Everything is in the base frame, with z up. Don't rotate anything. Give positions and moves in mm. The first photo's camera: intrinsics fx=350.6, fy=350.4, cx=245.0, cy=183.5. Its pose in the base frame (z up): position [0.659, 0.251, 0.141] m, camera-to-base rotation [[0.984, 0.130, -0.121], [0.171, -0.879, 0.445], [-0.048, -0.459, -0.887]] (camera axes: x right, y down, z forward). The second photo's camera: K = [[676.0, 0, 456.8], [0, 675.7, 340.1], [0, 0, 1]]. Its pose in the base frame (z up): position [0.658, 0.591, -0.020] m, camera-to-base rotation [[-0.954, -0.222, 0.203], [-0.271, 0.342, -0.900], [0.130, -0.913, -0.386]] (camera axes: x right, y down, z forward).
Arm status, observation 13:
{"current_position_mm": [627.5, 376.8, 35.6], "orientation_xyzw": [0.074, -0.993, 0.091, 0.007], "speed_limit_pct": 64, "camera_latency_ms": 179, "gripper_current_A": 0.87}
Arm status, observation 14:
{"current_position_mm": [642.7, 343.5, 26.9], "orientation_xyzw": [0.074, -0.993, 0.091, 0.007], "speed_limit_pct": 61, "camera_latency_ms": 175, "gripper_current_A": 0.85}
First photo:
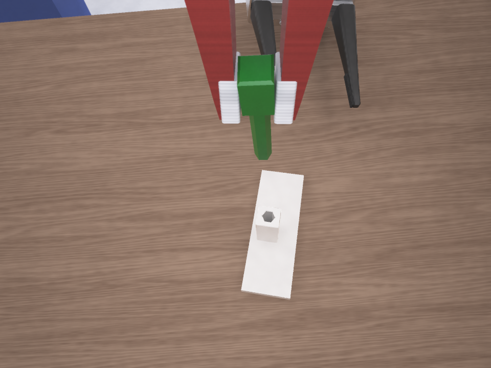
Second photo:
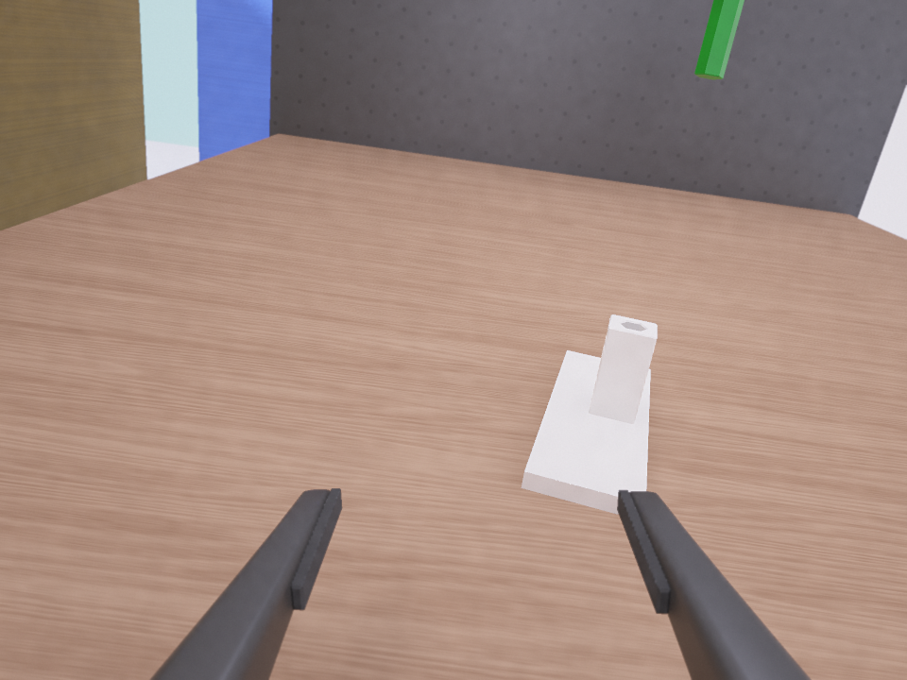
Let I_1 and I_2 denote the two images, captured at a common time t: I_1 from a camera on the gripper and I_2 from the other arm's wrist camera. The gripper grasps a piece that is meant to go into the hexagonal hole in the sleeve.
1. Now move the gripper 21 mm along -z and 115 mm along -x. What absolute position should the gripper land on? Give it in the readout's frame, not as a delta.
[527.7, 343.5, 5.9]
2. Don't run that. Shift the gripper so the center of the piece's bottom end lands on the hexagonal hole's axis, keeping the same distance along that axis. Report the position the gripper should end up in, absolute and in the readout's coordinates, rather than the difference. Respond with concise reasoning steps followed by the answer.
Now at [642.7, 343.5, 26.9]
Move by [3.7, -0.2, 0.0]
x: 642.7 + 3.7 = 646.4
y: 343.5 - 0.2 = 343.3
z: 26.9 + 0.0 = 26.9
Final answer: [646.4, 343.3, 26.9]
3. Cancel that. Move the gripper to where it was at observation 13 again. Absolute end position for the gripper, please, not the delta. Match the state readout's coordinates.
[627.5, 376.8, 35.6]
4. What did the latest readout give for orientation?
[0.074, -0.993, 0.091, 0.007]
